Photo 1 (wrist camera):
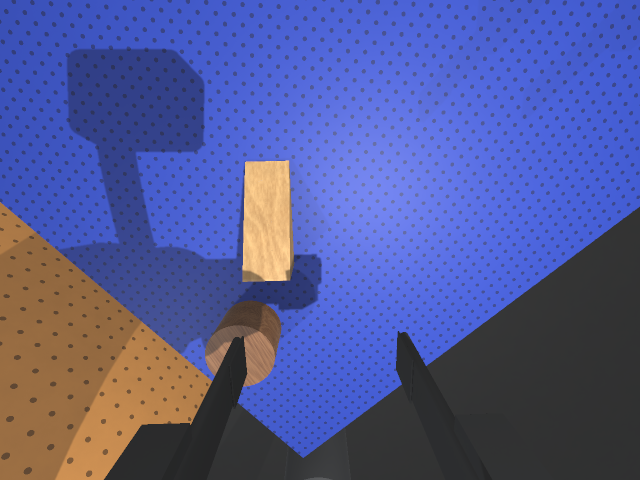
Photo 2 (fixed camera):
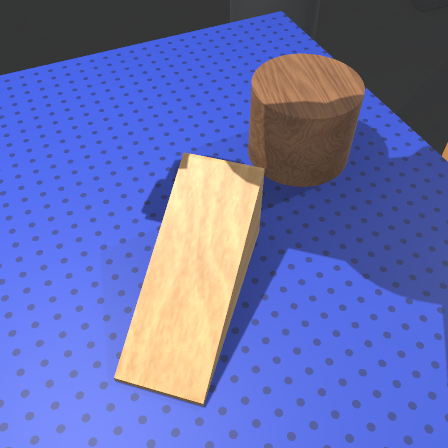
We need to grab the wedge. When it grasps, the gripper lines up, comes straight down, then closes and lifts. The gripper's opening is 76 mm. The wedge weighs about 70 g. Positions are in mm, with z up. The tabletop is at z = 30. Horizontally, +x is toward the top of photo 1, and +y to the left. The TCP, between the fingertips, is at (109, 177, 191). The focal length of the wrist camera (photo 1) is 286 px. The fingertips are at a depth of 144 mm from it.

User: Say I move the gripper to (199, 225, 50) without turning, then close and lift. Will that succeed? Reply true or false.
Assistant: false
